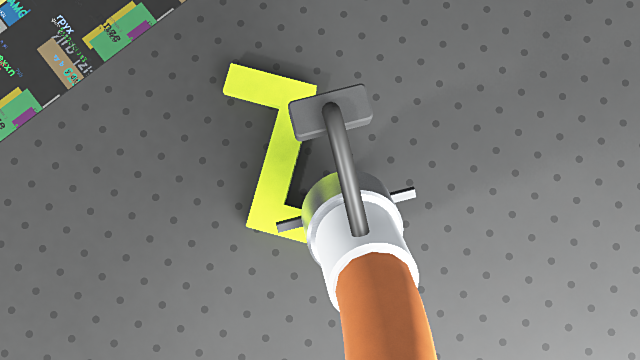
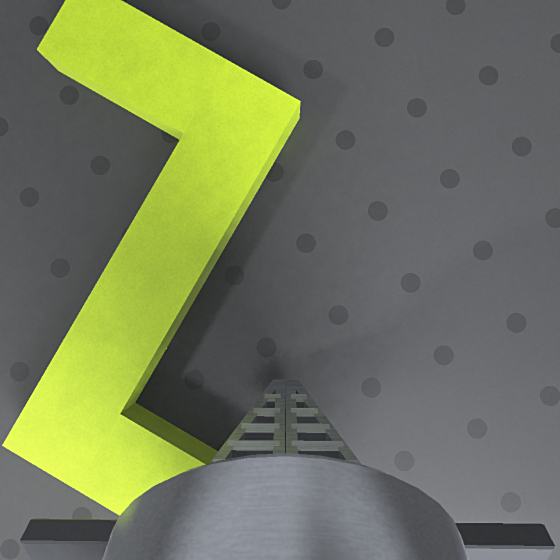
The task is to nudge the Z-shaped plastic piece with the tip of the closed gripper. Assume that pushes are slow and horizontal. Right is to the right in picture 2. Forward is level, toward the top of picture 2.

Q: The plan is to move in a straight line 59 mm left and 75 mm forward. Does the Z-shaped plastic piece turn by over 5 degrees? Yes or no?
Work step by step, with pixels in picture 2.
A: The push goes from (285, 395) to (114, 178).
In picture 2, it goes mostly up.
The center of mass is at (158, 273).
The push's line passes right of the center of mass.
Pushing up, right of the center of mass, turns it counterclockwise.
Answer: Yes

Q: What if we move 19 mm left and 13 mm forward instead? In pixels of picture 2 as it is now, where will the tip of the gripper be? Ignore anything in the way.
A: (229, 356)
